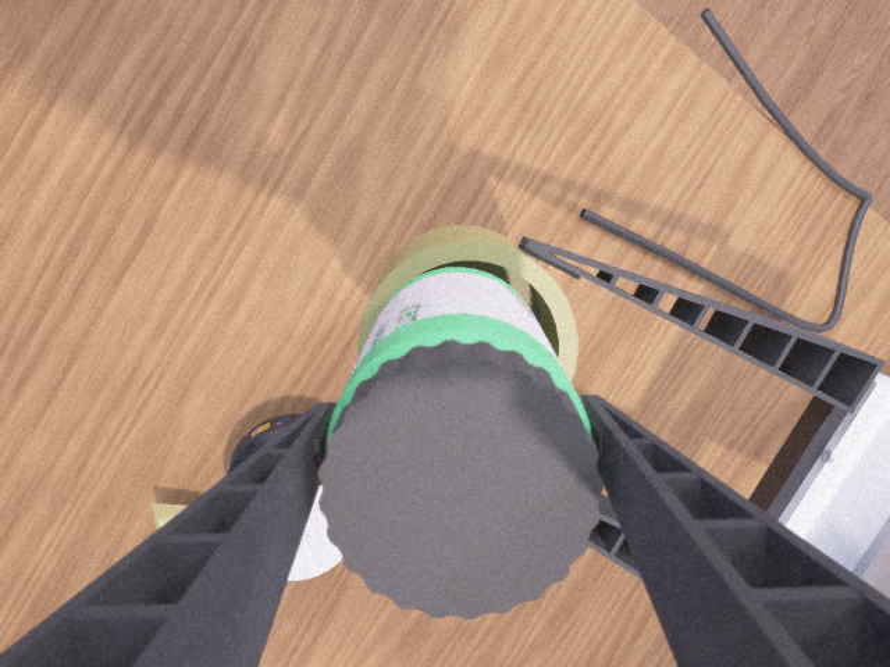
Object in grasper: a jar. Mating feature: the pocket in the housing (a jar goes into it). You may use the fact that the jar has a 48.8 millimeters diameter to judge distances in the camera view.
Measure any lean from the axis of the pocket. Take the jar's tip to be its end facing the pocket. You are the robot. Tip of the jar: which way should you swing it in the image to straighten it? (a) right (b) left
b
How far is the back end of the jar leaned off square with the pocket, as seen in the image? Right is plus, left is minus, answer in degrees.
-2°
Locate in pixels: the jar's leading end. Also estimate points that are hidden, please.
(456, 349)
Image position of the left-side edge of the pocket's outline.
(378, 366)
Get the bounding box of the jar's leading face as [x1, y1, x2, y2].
[379, 273, 532, 421]
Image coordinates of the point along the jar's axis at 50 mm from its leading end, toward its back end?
(458, 409)
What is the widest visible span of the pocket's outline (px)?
182 px
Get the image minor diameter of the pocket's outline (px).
174 px
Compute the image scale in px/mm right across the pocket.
3.4
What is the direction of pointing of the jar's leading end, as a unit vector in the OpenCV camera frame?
[0.00, -0.23, 0.97]
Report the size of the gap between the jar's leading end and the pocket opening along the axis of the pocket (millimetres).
0.8 mm
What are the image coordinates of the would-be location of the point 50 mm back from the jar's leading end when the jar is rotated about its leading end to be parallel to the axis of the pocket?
(464, 408)
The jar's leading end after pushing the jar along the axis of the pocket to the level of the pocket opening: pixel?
(456, 348)
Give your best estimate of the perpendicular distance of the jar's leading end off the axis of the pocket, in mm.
3.6 mm
